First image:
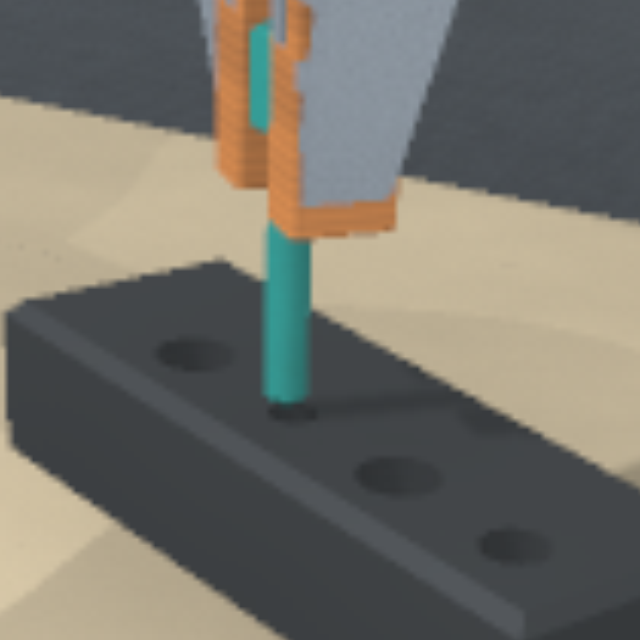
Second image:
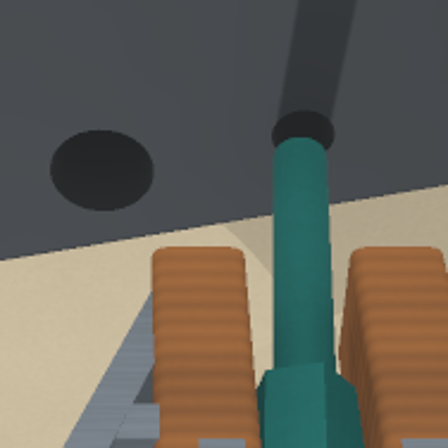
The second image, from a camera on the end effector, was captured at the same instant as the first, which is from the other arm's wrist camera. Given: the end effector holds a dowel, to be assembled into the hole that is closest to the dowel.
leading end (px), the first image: (285, 398)
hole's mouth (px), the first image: (293, 412)
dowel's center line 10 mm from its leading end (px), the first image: (287, 316)
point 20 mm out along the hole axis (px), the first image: (298, 249)
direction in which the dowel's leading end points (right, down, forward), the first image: [-0.09, 0.88, 0.46]
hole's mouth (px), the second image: (303, 135)
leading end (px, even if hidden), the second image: (299, 154)
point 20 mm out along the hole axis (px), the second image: (318, 279)
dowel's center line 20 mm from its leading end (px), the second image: (302, 298)
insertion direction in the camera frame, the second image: [0.02, -0.63, 0.78]
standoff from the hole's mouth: 2 mm
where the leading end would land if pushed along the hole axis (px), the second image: (298, 142)
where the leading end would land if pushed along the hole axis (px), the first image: (285, 412)
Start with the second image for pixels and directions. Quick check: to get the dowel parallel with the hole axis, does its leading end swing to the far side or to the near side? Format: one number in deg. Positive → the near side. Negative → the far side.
1
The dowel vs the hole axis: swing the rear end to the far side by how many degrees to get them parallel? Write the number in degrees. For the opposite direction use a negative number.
1
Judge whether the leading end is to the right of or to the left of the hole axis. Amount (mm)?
0 mm
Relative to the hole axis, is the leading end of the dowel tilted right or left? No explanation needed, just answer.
right
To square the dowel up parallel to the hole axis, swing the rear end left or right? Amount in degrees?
3° right
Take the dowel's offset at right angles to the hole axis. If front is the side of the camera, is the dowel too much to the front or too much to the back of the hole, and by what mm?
Too much to the back, 1 mm.
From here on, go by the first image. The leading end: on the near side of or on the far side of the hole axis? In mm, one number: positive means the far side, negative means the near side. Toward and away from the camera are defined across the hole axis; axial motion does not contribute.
0
